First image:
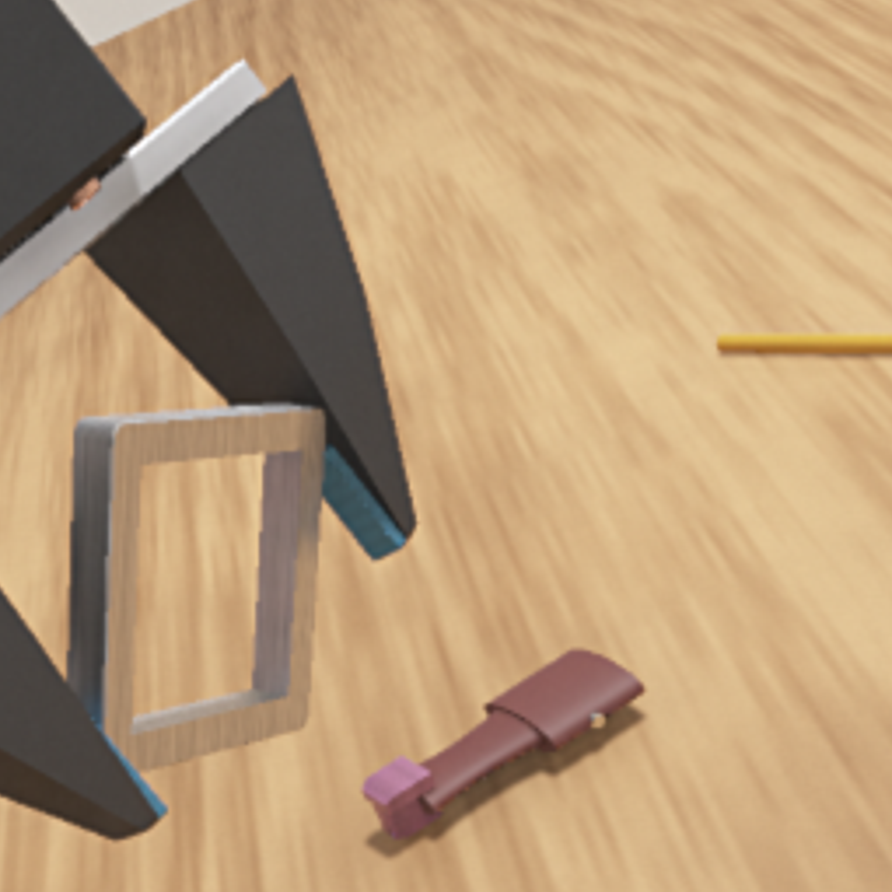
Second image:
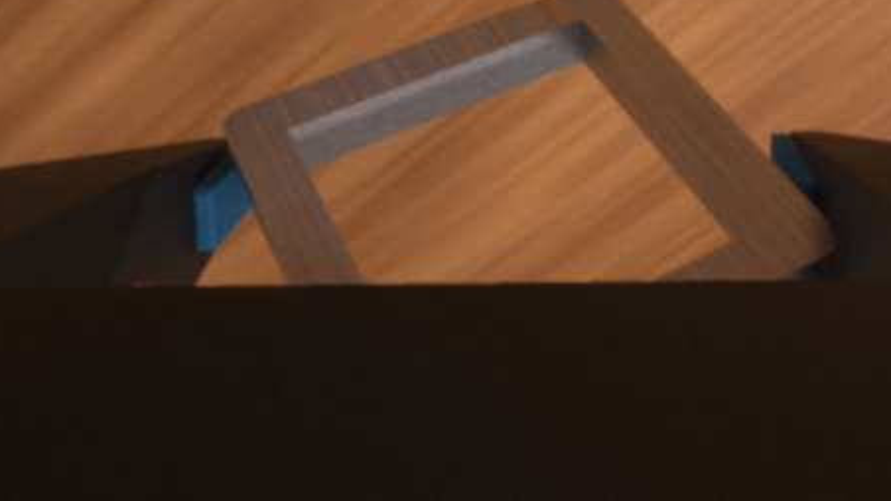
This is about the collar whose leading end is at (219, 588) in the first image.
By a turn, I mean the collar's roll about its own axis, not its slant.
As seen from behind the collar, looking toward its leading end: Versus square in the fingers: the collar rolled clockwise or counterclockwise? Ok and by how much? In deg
30° counterclockwise
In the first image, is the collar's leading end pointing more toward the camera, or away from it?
Toward
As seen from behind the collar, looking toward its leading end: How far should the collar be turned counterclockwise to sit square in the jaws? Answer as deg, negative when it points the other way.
-30
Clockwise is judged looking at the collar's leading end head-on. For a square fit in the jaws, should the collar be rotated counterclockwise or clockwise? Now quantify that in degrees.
30° counterclockwise
